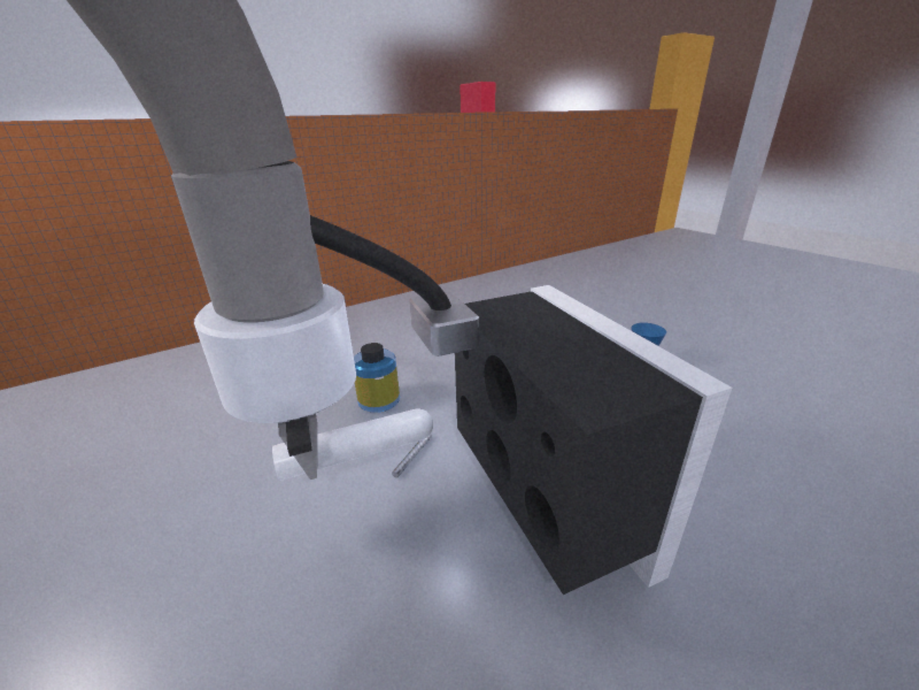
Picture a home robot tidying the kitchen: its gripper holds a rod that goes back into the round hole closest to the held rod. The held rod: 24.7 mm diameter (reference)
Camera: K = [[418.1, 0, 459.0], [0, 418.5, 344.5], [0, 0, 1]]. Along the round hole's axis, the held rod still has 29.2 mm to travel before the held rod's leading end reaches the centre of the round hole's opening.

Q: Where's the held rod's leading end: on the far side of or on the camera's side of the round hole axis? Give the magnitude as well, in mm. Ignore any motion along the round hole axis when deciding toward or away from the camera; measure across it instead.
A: Hard to tell from this view: probably between 6.0 mm to the camera's side and 7.0 mm to the far side. A closer look or another angle would help.

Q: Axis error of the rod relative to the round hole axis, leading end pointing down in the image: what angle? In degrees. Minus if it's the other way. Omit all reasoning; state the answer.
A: 0
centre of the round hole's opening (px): (466, 411)
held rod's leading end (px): (432, 420)
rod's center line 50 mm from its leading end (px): (369, 437)
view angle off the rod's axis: 77°
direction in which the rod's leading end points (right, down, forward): [0.93, -0.20, 0.32]
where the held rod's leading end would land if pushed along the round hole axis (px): (466, 411)
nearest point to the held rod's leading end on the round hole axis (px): (432, 420)
